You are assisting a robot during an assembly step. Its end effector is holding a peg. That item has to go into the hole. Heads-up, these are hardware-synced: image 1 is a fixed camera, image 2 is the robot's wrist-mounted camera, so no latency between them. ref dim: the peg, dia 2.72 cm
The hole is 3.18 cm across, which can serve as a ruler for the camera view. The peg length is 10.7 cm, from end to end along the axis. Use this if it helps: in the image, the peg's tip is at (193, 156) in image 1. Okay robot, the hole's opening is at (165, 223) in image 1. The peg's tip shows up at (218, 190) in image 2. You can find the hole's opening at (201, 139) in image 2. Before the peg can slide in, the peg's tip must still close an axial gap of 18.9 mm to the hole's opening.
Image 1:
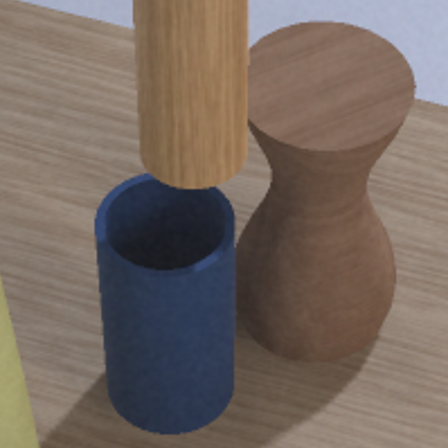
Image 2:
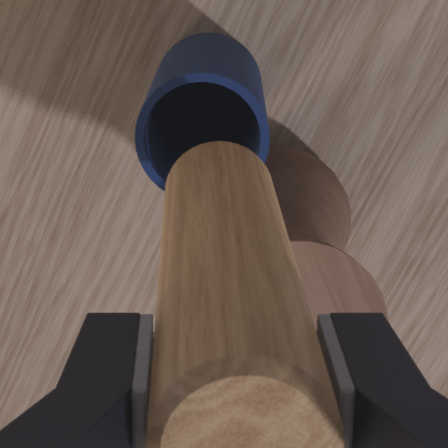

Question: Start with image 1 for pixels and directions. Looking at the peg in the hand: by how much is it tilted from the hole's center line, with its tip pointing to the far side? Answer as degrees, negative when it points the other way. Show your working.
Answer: Tip at (193, 156)
30 mm back along its center line: (191, 65)
If it were straight, that would be at (192, 70)
The difference has a component of 4.3 px to the far side
At about 2.94 px/mm, that's 4.3 / 2.94 = 1.5 mm
Its back end leans asin(1.5 / 30) = 3° that way, so its tip points to the near side
So: -3

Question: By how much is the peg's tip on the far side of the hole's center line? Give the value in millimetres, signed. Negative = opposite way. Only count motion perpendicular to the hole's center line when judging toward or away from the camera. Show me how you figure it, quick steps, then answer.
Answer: Image 1: tip at (193, 156), hole at (165, 223)
Image 2: tip at (218, 190), hole at (201, 139)
Let g be the gap along the axis, d the offset away from image 1's camera, and s the offset to the right in image 1
s ≈ 7.8 mm
In image 1 it looks 16.5 mm out along the axis: 0.66 g + 0.75 d - 0.01 s = 16.5
In image 2 it looks 5.8 mm across the axis (right is positive): 1.0 d + 0.05 s = 5.8
Solving: g = 19.0 mm, d = 5.4 mm
So: +5.4

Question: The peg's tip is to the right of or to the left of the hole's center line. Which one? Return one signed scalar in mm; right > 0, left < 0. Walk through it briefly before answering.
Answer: Tip at (193, 156), hole at (165, 223)
Gap along the axis ≈ 18.9 mm
Pushed straight in, it lands at (194, 207)
Its miss has a component of 29.8 px right
Scale that way ≈ 3.84 px/mm
Offset = 29.8 / 3.84 = 7.8 mm
So: +7.8

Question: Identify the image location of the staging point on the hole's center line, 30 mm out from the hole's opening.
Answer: (162, 142)

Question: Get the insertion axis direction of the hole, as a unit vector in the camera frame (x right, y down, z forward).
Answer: [-0.01, 0.56, 0.83]

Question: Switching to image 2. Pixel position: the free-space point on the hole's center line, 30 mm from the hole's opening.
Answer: (197, 173)

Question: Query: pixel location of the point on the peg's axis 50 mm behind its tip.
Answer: (227, 274)

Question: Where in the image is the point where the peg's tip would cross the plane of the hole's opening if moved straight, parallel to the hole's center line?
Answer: (219, 167)

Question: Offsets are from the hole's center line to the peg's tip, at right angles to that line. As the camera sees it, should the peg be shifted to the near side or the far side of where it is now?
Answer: the near side

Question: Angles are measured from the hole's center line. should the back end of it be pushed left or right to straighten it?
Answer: left

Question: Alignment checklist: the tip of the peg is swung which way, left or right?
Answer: left
